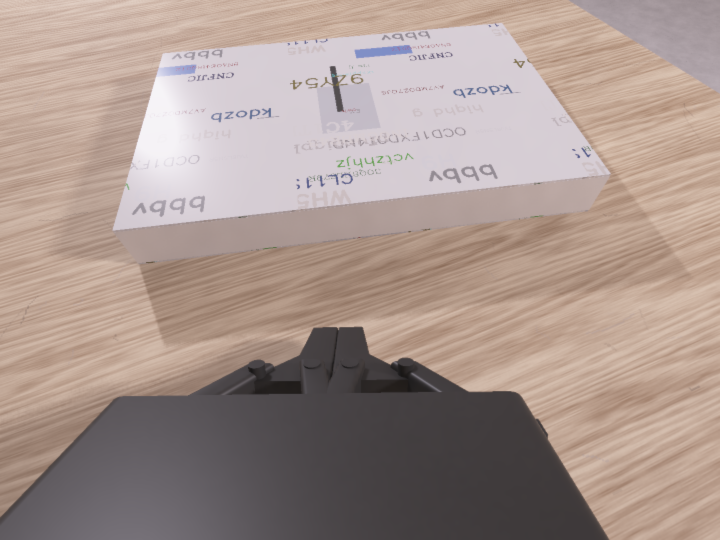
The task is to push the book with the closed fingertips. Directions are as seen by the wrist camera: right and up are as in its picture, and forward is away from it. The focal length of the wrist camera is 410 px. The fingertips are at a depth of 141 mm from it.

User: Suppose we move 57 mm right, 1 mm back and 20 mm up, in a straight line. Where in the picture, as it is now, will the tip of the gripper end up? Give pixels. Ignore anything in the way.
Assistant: [504, 280]

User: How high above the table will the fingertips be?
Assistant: 23 mm

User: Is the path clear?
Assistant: Yes
